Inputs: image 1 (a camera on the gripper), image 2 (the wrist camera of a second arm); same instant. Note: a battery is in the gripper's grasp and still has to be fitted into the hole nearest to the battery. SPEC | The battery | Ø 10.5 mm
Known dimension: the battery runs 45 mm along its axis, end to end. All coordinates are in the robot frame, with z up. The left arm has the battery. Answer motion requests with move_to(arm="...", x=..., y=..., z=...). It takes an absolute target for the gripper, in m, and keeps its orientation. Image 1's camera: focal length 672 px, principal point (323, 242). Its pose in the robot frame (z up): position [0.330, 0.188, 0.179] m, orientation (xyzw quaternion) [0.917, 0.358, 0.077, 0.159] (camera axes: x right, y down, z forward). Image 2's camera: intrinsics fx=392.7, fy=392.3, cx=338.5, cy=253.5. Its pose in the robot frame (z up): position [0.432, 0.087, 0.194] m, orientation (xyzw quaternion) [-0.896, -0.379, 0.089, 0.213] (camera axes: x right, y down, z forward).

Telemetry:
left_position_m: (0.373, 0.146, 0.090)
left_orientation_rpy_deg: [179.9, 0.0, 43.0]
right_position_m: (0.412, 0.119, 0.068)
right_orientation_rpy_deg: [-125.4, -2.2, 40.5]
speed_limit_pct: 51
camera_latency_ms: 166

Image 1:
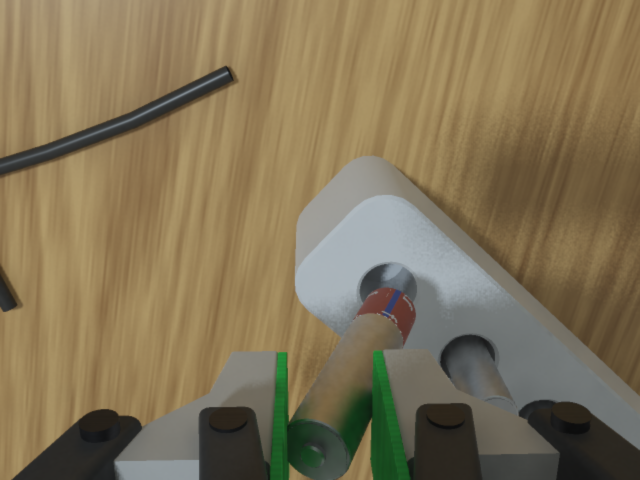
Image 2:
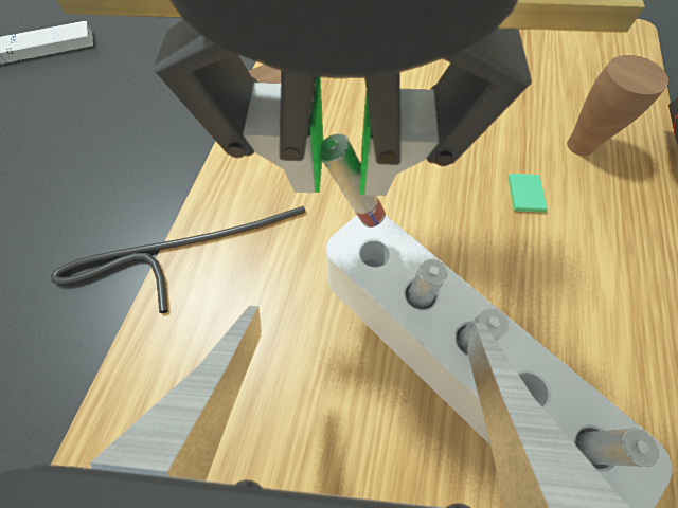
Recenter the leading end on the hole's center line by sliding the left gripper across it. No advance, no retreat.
move_to(arm="left", x=0.379, y=0.144, z=0.090)
